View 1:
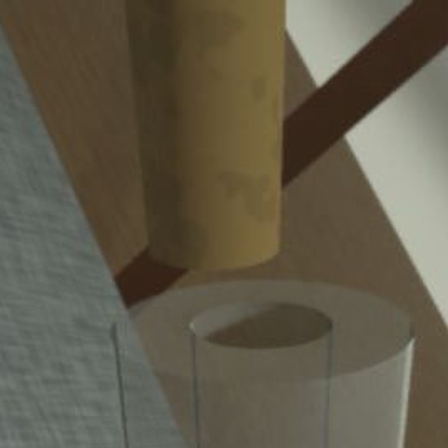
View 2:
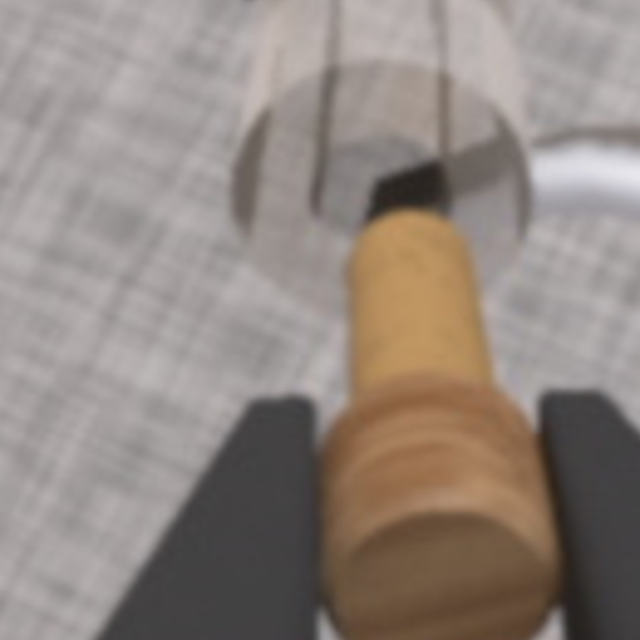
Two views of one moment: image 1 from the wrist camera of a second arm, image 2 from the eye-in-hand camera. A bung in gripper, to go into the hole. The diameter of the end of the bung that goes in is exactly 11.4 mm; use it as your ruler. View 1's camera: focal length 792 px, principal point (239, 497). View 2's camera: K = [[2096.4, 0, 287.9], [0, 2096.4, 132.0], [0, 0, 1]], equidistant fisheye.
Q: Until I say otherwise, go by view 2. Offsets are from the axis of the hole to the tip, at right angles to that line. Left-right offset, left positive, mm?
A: -2.5 mm
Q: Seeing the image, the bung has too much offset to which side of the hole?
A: The right
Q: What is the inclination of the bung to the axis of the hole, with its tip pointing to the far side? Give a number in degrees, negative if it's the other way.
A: 2
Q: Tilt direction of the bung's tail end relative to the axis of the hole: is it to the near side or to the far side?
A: near side
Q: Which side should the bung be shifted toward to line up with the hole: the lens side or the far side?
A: the lens side
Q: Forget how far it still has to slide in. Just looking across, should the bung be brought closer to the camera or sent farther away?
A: closer
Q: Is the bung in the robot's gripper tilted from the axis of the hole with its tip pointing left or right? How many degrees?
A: left, 3 degrees
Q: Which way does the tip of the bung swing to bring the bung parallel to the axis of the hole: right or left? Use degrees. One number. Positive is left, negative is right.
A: -3
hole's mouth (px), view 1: (261, 323)
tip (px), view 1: (214, 248)
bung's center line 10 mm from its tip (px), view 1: (209, 113)
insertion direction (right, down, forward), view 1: [0.02, 0.85, 0.52]
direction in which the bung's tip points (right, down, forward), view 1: [0.01, 0.82, 0.57]
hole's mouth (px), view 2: (381, 198)
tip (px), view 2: (409, 269)
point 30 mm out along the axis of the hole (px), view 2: (374, 386)
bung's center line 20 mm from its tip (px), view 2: (421, 391)
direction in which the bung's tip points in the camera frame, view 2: [0.00, -0.40, 0.91]
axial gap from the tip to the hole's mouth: 6.7 mm
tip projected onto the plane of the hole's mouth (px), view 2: (409, 231)
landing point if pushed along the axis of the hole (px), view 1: (216, 327)
